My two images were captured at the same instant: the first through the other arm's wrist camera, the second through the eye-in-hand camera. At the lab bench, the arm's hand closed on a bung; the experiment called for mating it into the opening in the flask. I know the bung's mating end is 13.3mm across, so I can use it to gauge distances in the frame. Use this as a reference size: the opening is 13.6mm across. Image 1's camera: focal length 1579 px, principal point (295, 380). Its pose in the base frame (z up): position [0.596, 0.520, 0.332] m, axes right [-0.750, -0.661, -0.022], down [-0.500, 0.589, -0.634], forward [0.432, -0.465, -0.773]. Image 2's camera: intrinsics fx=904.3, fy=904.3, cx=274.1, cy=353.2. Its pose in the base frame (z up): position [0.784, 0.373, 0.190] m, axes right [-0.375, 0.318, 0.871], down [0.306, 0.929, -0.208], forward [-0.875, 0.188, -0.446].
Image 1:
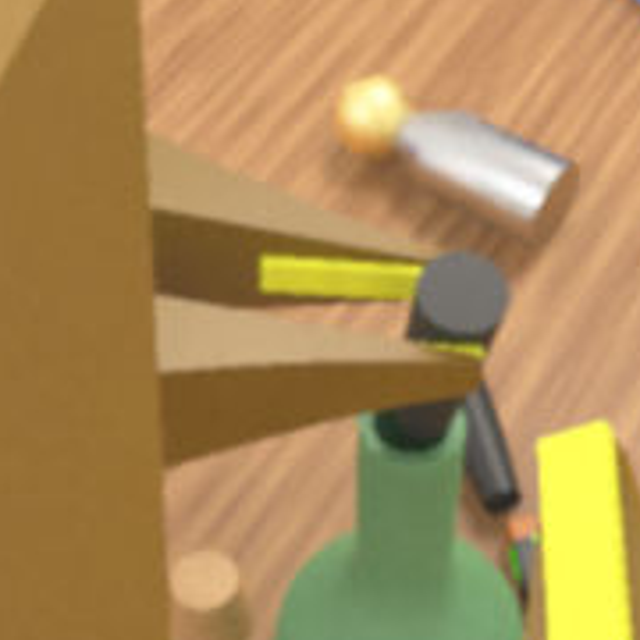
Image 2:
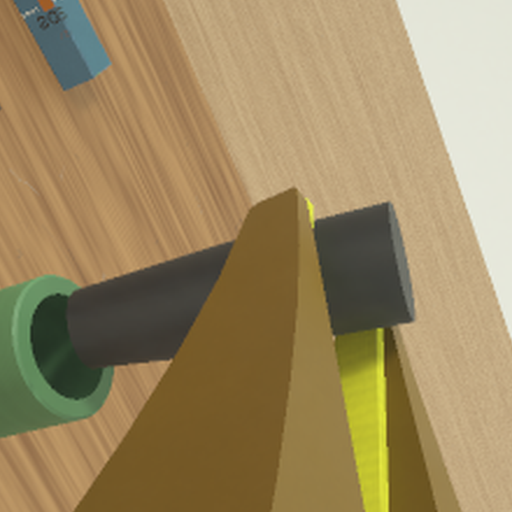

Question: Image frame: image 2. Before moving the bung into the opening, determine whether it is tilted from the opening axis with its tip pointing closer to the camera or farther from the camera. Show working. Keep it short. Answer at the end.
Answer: If it were straight, the bung would be seen about 53° from end-on
It's seen about 65° from end-on
Its tail end leans 65 - 53 = 12° farther from the camera, so its tip points closer to the camera
So: Closer
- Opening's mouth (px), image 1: (411, 422)
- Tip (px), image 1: (423, 412)
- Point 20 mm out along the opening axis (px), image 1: (415, 346)
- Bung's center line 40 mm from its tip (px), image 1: (463, 292)
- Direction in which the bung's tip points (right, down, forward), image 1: [-0.07, 0.46, 0.88]
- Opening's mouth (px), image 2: (68, 346)
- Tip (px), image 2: (86, 328)
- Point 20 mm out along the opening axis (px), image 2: (202, 309)
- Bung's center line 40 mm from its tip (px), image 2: (401, 262)
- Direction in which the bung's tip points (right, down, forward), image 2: [-0.95, 0.19, 0.24]
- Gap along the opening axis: 2.5 mm
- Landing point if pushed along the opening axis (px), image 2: (71, 333)
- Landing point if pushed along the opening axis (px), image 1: (422, 421)

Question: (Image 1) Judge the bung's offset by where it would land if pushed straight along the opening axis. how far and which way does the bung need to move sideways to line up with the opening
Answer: 1.9 mm left

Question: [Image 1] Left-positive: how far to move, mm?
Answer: 1.9 mm

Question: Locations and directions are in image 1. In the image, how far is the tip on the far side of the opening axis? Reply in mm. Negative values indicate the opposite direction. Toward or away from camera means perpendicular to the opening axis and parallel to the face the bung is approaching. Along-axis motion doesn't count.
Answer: 0.3
